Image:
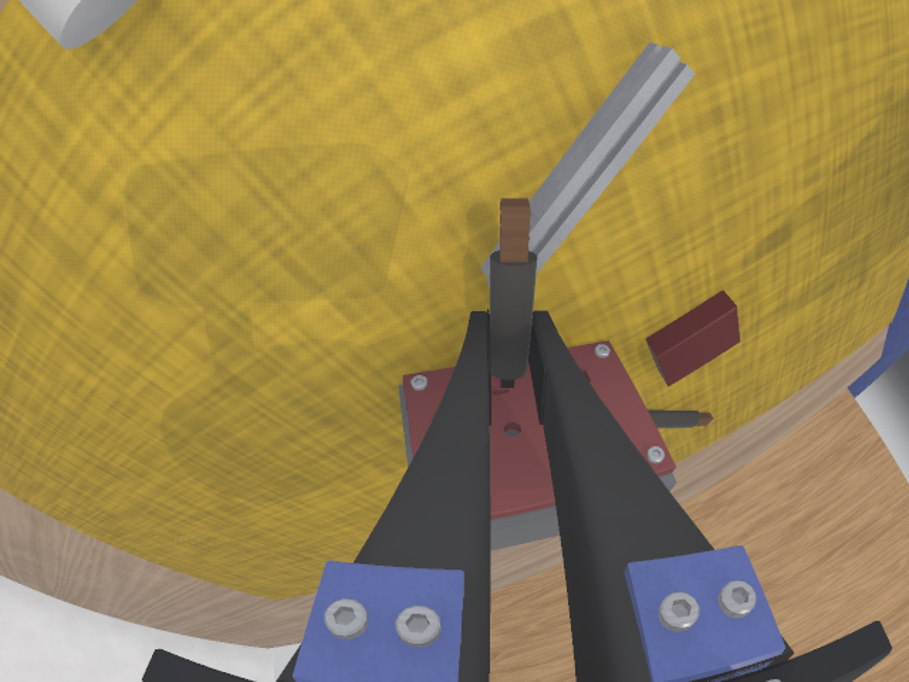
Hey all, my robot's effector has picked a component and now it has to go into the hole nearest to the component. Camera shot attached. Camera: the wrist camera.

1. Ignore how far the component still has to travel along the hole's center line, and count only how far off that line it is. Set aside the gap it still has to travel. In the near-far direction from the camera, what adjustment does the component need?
Move it nearer the camera.

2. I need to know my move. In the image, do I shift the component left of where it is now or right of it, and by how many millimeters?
Left of it, 2.0 mm
